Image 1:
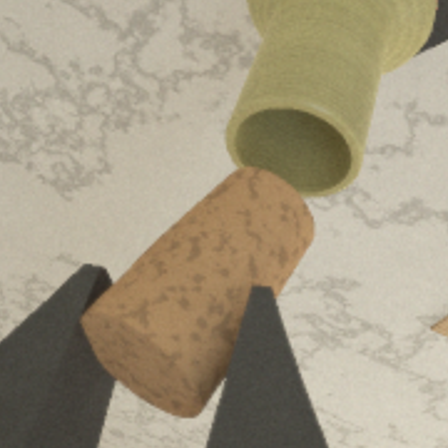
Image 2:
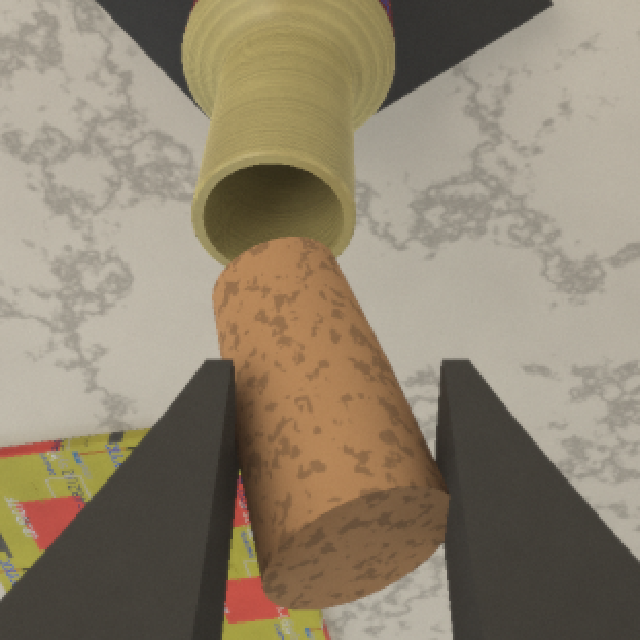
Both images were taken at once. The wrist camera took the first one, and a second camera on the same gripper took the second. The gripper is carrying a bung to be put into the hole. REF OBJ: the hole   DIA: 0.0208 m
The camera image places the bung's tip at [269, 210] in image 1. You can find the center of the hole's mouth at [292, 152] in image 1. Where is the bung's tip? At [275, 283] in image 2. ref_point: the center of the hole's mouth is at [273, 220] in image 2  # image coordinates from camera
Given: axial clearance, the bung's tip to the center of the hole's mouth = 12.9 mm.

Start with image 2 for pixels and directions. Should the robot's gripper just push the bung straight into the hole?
Not yet. Swing the bung's tail end 19° to the left and 5° toward the viewer, pivoting on its tip. Move the bung 1.1 mm to the left and 0.5 mm away from the viewer. Then push it straight in.
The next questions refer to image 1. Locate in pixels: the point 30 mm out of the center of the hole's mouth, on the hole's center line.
[250, 298]
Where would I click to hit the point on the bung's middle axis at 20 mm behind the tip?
[197, 295]
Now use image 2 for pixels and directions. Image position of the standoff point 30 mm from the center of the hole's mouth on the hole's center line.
[256, 396]
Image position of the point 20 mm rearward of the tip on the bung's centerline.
[320, 420]
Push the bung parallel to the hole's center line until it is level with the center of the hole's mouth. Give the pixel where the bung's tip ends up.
[281, 218]
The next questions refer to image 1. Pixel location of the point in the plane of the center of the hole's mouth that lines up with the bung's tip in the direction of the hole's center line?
[286, 153]
